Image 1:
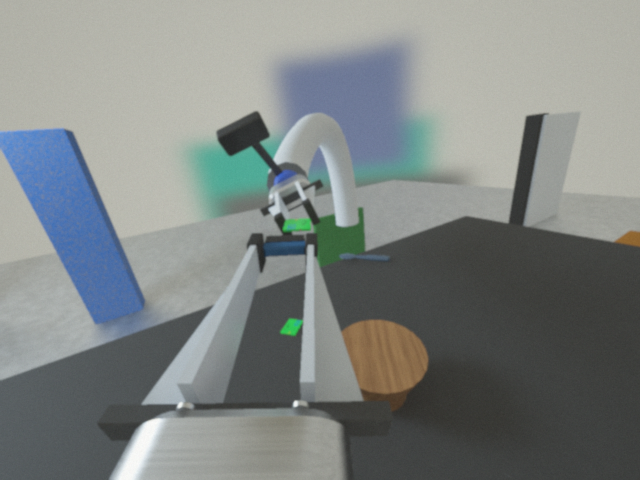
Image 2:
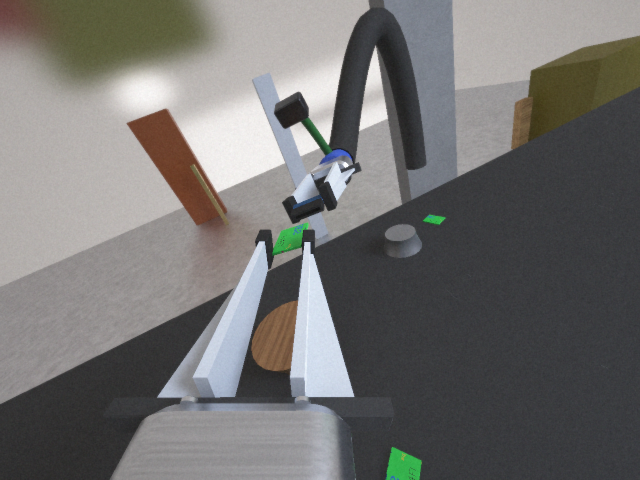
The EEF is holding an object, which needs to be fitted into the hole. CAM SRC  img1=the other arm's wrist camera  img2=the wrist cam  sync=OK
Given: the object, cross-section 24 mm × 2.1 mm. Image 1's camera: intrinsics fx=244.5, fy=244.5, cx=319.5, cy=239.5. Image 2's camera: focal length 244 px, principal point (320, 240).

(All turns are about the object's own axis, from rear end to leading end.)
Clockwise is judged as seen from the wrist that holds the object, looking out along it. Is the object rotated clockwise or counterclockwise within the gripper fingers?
counterclockwise
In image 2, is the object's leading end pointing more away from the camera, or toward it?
away
